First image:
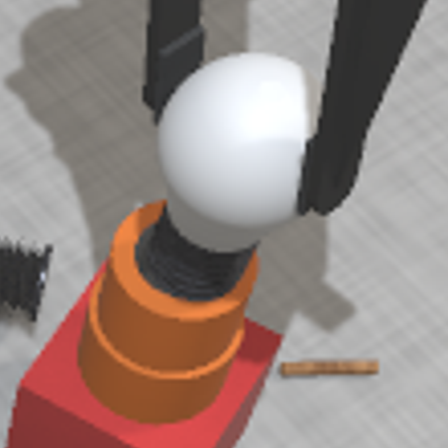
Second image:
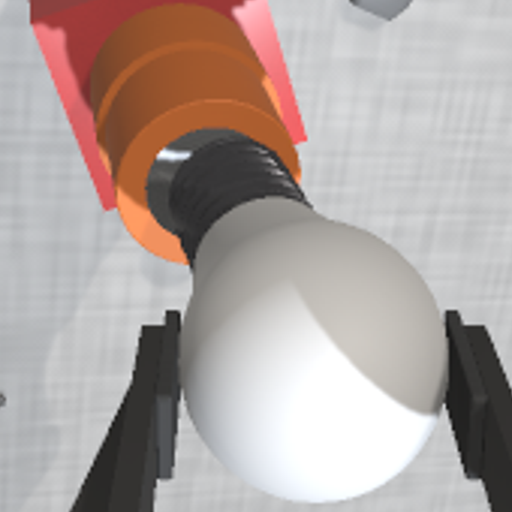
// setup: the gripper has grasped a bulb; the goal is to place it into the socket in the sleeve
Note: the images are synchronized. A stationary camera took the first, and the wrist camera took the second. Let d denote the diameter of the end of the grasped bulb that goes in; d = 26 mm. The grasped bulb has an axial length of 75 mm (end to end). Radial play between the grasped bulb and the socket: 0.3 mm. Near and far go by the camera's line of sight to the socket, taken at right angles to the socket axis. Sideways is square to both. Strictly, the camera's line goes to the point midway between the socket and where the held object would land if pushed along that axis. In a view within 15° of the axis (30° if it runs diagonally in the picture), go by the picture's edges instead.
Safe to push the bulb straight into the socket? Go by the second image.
No. Tilt the bulb's rear end 4 deg left, pivoting on its leading end. Shift the bulb 3 mm left and 1 mm closer to the camera. Then slide it straight in.
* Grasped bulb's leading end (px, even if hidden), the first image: [194, 261]
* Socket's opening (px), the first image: [184, 257]
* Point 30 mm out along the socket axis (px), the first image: [206, 189]
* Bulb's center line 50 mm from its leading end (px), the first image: [244, 153]
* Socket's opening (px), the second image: [209, 185]
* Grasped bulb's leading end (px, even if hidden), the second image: [227, 191]
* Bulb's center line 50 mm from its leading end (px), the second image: [305, 341]
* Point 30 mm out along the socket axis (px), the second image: [237, 267]
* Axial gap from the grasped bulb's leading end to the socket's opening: 2 mm
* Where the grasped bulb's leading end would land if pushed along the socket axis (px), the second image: [225, 186]
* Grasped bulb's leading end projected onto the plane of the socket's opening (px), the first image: [192, 266]
